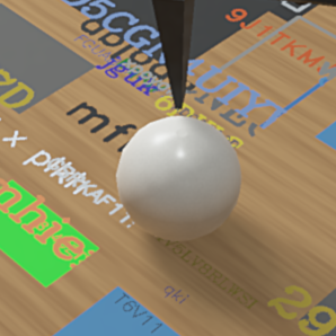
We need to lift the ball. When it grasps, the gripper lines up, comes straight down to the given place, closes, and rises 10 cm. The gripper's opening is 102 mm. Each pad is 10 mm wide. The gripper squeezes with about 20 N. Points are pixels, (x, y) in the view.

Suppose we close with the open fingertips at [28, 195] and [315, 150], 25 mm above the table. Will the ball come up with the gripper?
Yes
